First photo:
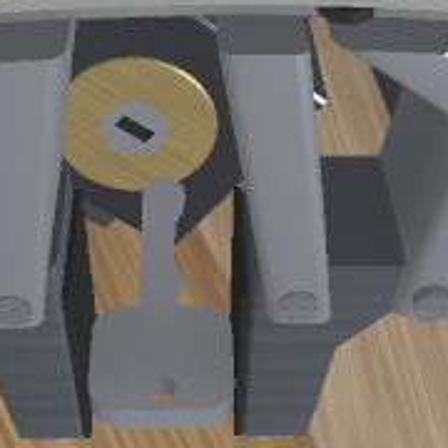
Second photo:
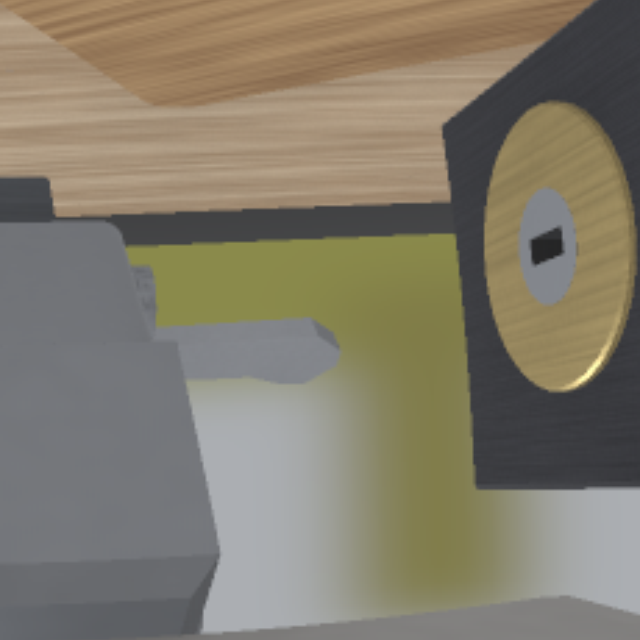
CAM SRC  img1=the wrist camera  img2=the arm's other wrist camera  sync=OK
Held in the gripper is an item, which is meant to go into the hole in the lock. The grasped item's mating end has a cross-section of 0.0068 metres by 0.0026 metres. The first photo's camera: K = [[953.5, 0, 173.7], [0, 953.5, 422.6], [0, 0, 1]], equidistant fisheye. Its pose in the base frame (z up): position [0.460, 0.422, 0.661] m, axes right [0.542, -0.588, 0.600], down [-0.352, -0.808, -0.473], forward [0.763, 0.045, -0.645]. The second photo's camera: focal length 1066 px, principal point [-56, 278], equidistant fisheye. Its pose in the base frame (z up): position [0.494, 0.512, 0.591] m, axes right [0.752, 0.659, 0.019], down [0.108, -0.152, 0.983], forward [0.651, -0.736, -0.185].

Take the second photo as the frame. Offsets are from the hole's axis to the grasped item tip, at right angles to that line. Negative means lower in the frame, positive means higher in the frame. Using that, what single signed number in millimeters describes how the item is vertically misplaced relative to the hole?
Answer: -10.0 mm
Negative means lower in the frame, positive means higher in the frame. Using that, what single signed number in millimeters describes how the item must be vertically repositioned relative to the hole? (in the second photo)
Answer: +10.0 mm
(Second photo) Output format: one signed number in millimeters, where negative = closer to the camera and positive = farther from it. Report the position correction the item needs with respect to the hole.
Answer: 1.8
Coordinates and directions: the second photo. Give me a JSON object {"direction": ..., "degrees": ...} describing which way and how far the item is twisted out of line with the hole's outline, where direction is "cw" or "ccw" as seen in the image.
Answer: {"direction": "ccw", "degrees": 38}
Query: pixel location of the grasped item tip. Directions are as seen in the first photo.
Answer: [164, 183]
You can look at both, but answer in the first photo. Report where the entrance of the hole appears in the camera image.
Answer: [134, 129]
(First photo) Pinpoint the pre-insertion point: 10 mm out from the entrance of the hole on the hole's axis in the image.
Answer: [133, 160]
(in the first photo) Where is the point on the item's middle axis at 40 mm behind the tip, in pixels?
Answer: [162, 362]
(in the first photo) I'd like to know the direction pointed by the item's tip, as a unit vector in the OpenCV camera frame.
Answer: [0.00, -0.78, 0.63]
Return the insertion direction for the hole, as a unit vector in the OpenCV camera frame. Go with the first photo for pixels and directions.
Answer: [0.00, -0.81, 0.59]
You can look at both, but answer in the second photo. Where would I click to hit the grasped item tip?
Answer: [335, 349]
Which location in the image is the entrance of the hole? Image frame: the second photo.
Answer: [546, 246]
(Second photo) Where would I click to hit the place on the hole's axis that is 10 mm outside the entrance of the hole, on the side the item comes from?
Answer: [469, 247]
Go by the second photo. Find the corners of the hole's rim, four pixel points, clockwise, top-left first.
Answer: [529, 239], [561, 225], [564, 253], [533, 266]
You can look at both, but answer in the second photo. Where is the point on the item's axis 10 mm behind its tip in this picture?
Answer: [241, 355]
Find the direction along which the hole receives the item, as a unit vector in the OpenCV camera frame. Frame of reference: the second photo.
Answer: [1.00, -0.02, -0.02]
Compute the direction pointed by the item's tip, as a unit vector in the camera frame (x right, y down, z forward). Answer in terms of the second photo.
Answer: [1.00, -0.05, 0.01]
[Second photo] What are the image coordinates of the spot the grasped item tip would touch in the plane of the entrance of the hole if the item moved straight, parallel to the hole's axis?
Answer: [557, 338]
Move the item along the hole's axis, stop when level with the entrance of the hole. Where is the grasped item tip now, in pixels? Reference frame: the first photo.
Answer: [165, 93]
